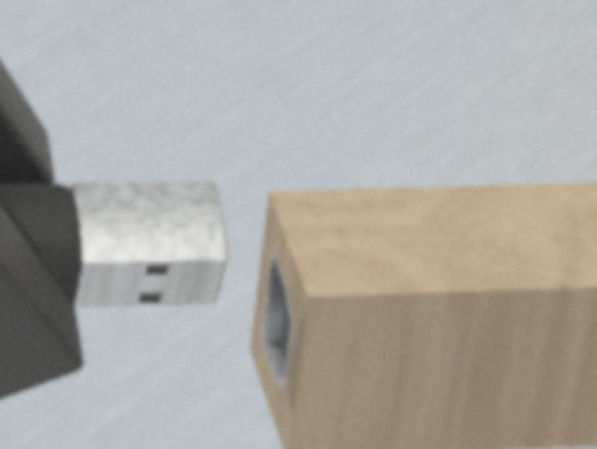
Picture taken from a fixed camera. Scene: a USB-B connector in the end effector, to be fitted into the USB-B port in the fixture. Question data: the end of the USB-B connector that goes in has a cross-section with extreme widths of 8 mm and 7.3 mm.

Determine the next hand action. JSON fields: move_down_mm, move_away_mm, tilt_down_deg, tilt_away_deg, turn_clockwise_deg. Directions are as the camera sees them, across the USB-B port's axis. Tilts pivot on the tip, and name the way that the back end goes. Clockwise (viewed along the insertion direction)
{"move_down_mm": 6.5, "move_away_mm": 5.2, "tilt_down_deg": 1, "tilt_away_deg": 2, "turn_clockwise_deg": -16}
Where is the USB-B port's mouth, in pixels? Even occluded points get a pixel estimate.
(277,324)
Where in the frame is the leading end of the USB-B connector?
(215,247)
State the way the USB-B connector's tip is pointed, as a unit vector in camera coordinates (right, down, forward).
[0.97, -0.03, 0.24]
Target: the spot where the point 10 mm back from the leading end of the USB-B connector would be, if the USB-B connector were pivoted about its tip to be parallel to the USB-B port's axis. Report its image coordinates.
(93,251)
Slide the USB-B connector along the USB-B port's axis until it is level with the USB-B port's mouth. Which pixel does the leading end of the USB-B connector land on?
(289,245)
